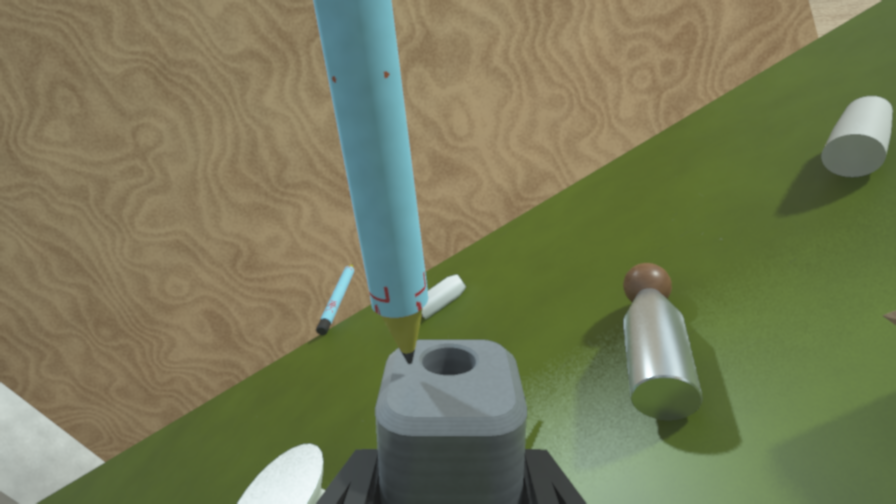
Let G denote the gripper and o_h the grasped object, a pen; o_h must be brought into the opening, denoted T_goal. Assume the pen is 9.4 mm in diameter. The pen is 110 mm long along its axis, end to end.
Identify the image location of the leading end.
(409, 362)
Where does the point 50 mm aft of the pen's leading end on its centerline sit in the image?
(362, 62)
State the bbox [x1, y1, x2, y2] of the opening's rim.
[422, 345, 475, 373]
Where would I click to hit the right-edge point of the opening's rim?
(475, 357)
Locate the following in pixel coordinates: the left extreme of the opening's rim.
(422, 359)
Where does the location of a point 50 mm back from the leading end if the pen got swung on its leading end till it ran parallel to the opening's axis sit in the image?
(400, 60)
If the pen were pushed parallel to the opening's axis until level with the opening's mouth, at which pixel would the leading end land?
(410, 375)
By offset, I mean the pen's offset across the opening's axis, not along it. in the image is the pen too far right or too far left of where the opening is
too far left
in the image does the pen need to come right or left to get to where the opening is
right
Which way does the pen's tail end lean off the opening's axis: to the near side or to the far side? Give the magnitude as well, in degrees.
Near side, 9 deg
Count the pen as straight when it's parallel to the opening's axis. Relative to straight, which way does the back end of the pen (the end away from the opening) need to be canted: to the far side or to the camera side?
Far side
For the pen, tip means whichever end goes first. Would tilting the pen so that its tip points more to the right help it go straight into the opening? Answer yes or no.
no
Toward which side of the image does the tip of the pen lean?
Right
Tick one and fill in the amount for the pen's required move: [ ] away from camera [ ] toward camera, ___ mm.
Away from camera, 5 mm
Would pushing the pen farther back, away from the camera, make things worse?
No
